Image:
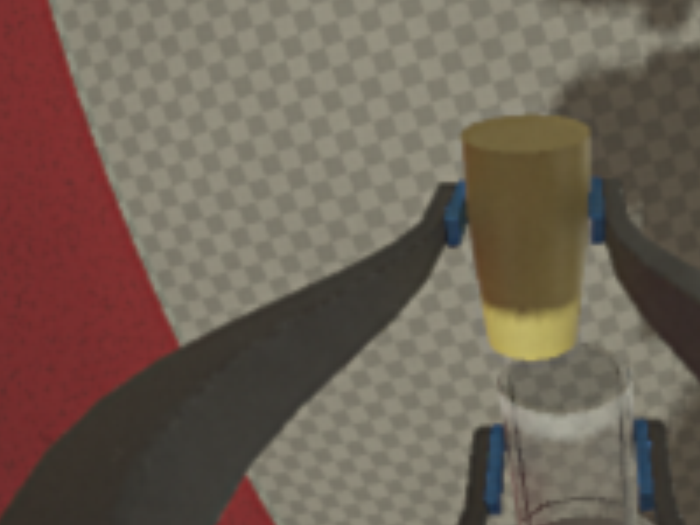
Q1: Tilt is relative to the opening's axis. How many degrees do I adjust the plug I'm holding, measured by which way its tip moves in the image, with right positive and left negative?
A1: 3°
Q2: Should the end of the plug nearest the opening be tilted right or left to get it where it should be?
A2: right
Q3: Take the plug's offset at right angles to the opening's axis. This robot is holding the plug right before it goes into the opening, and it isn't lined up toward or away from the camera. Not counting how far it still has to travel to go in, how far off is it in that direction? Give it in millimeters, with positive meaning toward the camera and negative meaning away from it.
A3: -1.7 mm
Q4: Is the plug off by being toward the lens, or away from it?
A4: Away from the lens, 1.7 mm.
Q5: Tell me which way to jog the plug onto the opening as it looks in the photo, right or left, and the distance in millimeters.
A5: Right, 4.4 millimeters
